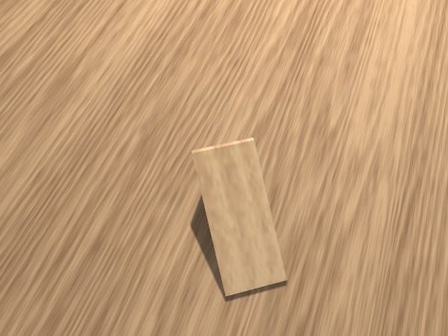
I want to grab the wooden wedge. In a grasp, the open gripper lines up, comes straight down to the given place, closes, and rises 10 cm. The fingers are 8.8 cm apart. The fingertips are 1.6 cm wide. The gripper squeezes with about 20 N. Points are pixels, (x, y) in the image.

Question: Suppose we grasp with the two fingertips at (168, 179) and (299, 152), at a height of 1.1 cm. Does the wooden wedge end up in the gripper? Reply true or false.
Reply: true
